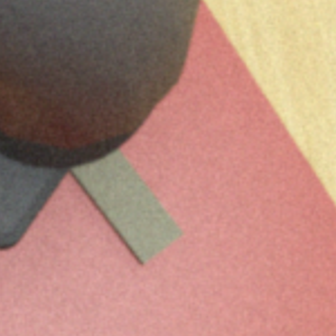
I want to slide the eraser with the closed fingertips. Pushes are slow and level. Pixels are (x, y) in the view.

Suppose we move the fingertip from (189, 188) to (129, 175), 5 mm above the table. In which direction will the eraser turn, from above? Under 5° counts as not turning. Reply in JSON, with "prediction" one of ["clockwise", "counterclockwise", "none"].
{"prediction": "counterclockwise"}
